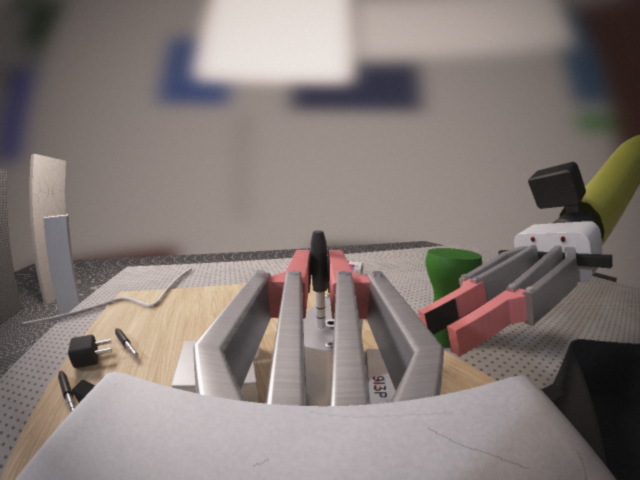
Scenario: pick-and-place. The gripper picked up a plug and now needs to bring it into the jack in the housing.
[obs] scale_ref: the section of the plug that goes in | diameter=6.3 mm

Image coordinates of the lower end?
[321, 327]
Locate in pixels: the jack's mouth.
[331, 322]
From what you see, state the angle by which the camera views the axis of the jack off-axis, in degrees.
62.3
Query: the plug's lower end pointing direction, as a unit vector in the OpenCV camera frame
[0.03, 0.97, 0.26]
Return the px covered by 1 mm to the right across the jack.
1.4
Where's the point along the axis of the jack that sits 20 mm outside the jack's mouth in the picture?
[332, 297]
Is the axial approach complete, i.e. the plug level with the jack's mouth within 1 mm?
Yes
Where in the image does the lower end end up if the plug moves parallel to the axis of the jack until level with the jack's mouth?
[321, 327]
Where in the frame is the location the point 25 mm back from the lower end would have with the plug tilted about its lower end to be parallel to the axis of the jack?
[321, 294]
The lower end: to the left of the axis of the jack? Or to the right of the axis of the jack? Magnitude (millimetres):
7.2 mm left
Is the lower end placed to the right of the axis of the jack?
No
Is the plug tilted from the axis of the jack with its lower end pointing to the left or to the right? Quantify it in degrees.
2.0° right
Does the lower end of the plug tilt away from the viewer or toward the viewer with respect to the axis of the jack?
Away
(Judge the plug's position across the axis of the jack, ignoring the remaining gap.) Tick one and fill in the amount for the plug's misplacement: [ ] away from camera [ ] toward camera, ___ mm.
Toward camera, 7.5 mm
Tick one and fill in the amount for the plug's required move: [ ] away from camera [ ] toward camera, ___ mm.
Away from camera, 7.5 mm
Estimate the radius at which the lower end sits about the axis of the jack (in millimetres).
10.4
